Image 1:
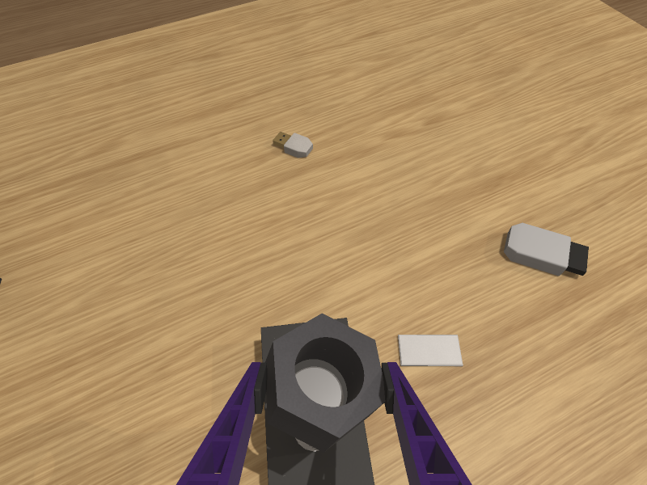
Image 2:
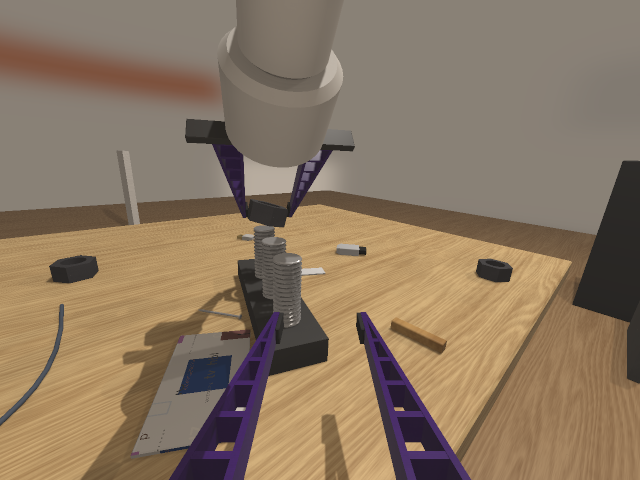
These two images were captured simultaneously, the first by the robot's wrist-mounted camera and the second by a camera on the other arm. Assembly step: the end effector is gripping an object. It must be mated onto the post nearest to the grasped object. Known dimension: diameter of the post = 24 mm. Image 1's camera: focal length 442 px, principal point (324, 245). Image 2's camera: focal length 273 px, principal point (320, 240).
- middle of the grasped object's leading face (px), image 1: (316, 390)
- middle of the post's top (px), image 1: (313, 394)
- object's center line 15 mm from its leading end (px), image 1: (326, 376)
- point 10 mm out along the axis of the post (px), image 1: (313, 387)
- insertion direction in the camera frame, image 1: [0.00, 0.56, 0.83]
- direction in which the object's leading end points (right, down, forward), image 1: [-0.25, 0.59, 0.77]
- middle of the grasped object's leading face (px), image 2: (265, 222)
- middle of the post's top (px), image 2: (264, 227)
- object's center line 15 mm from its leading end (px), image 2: (268, 209)
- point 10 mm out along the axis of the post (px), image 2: (264, 218)
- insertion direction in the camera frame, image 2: [-0.04, 0.96, 0.29]
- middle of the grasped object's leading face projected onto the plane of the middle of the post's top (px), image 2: (265, 227)
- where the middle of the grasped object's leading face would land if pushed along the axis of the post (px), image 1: (316, 394)
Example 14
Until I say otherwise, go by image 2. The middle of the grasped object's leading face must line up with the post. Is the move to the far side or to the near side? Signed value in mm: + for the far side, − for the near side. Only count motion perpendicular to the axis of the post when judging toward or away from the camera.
0
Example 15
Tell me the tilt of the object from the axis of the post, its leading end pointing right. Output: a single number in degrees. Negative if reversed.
-14.2
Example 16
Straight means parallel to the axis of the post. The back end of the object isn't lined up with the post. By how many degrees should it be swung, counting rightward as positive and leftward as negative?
-14.2°
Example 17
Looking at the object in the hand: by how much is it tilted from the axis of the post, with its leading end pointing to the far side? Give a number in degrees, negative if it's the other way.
-4.7
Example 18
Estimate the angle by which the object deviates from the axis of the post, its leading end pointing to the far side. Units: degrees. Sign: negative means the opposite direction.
-4.7
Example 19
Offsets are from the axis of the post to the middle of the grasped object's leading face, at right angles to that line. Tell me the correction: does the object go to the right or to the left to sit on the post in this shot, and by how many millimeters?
To the left, 1 millimeter
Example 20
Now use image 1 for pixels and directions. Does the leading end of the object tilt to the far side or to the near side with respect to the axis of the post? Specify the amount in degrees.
2.7° to the near side
